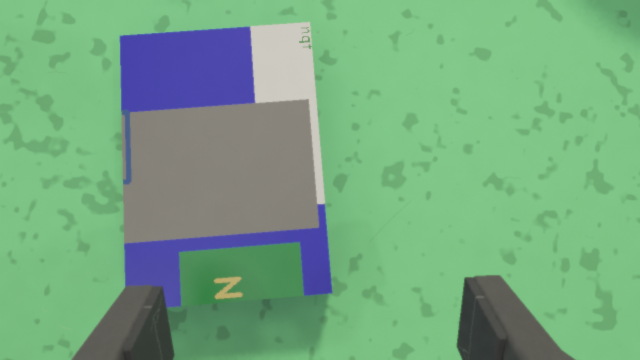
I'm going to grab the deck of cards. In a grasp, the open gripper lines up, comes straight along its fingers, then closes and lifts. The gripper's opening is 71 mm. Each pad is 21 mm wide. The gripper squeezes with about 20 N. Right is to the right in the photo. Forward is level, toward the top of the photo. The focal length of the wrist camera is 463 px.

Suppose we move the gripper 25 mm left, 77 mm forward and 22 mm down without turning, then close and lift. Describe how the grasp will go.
The fingers miss it, and close on air.

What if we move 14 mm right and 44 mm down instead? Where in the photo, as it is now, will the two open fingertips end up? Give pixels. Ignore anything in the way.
(250, 300) and (459, 293)

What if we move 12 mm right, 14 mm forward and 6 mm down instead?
(224, 260) and (494, 252)

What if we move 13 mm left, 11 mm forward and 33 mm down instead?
(160, 267) and (384, 260)
